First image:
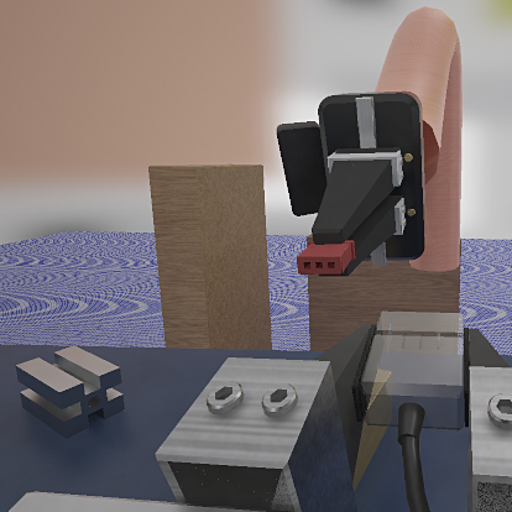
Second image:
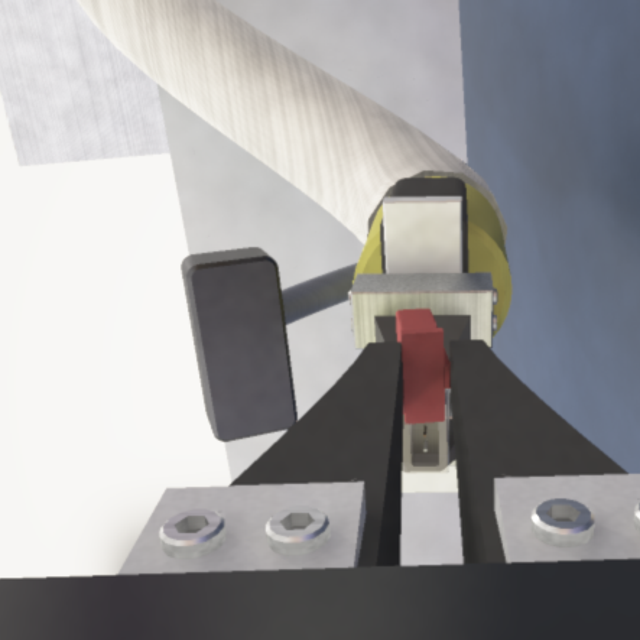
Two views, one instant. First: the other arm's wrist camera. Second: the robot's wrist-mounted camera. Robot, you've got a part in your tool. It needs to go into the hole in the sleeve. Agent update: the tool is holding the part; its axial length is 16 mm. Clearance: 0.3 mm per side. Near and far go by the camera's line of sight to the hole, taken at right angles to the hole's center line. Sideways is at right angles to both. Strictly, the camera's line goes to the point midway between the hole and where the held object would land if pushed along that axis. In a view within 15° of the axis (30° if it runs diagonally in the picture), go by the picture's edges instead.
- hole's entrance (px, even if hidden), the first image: [422, 330]
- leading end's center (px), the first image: [319, 265]
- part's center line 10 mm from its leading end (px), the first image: [327, 255]
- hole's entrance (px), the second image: [424, 439]
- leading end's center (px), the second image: [414, 346]
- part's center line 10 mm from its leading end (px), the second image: [420, 366]
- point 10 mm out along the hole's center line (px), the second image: [422, 459]
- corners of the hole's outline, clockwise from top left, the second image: [408, 410], [438, 410], [439, 466], [411, 466]
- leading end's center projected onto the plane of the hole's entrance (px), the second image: [421, 293]
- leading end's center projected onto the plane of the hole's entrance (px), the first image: [278, 327]
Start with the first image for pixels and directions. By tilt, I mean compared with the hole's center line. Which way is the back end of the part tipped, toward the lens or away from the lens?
Away from the lens
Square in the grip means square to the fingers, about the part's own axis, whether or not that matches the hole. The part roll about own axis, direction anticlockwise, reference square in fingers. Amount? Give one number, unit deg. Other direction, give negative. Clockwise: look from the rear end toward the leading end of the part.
0
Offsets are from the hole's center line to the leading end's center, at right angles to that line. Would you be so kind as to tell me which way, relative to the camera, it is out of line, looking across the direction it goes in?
Away from the camera
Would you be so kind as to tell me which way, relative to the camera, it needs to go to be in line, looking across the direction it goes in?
Toward the camera
